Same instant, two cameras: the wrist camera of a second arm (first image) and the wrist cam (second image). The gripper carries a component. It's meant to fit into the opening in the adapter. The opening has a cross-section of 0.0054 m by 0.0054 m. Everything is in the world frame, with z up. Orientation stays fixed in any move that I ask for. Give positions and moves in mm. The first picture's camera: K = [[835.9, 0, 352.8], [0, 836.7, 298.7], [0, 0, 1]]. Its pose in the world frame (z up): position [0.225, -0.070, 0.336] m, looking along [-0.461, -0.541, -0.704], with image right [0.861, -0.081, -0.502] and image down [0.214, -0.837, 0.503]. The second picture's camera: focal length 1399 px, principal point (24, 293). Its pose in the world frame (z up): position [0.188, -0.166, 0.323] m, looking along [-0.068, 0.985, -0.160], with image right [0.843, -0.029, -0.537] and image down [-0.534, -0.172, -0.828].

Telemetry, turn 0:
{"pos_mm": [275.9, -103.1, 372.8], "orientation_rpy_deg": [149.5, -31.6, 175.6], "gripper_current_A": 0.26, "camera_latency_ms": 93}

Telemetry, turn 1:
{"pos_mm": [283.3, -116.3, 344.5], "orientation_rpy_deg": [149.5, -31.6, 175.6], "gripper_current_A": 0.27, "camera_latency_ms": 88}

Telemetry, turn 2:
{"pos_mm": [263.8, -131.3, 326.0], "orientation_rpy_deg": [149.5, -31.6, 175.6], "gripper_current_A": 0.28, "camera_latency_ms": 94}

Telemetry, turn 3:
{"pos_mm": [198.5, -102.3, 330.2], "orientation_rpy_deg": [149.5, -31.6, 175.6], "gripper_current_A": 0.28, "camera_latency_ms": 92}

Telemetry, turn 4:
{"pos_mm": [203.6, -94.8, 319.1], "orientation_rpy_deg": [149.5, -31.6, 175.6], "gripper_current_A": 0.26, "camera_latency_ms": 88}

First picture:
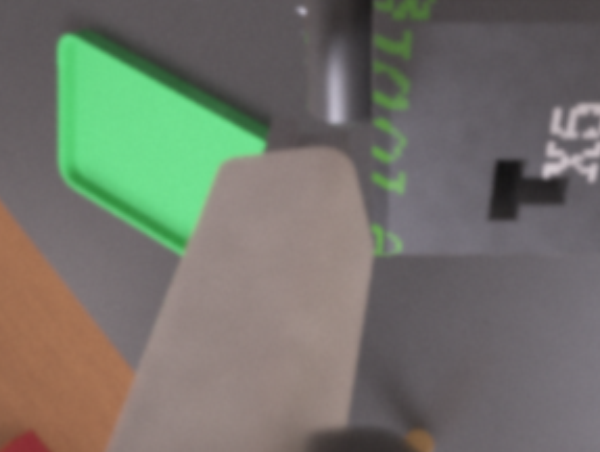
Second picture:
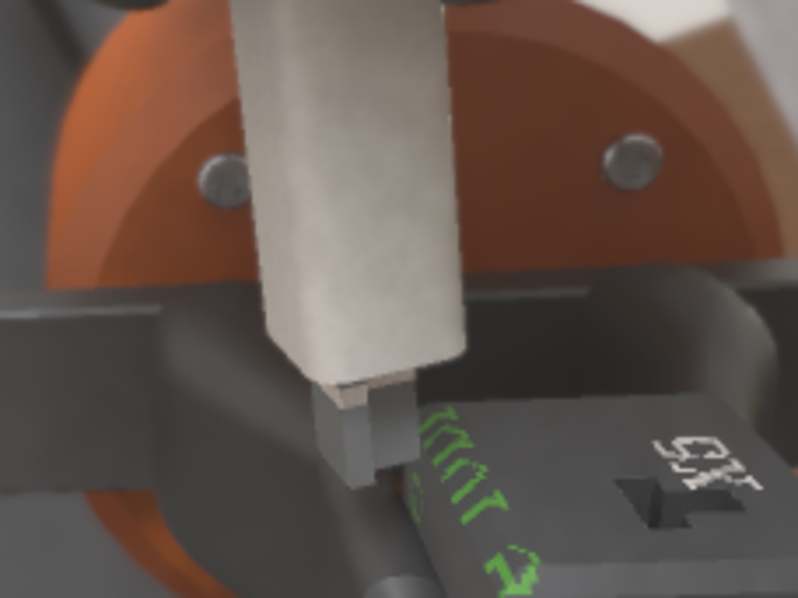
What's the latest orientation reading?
[149.5, -31.6, 175.6]
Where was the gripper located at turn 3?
[198.5, -102.3, 330.2]
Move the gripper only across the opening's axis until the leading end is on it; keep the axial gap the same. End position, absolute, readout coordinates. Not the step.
[216.0, -100.2, 311.1]
